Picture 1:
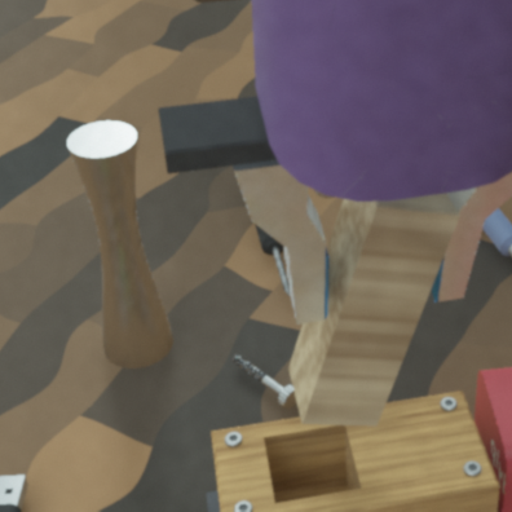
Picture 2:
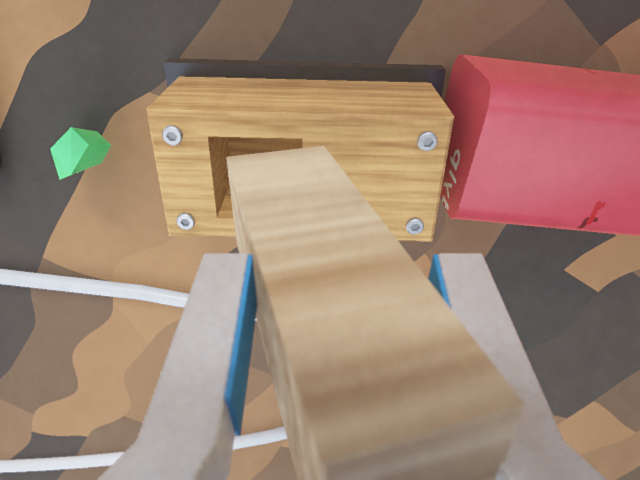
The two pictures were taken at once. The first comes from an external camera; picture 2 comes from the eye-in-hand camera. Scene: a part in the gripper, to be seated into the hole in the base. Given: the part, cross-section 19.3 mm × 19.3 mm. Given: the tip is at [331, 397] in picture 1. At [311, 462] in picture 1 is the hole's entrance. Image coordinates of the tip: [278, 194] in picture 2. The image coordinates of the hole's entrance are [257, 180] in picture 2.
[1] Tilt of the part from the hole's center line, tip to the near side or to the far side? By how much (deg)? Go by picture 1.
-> Near side, 3°
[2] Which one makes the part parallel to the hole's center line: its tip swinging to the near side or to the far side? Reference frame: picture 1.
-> Far side
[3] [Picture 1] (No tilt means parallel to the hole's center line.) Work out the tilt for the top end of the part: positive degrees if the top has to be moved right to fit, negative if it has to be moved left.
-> -16°
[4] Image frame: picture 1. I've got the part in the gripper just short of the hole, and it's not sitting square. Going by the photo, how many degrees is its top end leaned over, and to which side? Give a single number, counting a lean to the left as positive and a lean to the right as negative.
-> -16°
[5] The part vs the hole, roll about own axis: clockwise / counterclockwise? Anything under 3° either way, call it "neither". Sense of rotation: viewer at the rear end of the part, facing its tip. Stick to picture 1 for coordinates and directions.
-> neither
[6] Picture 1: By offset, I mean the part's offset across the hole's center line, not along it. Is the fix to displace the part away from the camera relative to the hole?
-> No
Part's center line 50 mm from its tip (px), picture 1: [388, 238]
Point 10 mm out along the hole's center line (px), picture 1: [309, 435]
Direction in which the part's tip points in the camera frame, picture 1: [-0.28, 0.82, 0.50]
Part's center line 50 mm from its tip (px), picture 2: [363, 378]
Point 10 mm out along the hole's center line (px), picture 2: [252, 200]
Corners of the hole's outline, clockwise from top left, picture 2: [207, 136], [302, 138], [302, 220], [216, 218]
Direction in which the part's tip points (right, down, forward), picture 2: [-0.28, -0.52, 0.81]
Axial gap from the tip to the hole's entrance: 16.7 mm
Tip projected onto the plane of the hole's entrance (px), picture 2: [284, 161]
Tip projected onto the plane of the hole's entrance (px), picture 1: [333, 443]
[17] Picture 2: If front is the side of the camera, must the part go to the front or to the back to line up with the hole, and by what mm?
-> To the back, 6.5 mm.
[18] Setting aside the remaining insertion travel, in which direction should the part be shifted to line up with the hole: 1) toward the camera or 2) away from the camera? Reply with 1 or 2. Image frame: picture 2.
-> 2
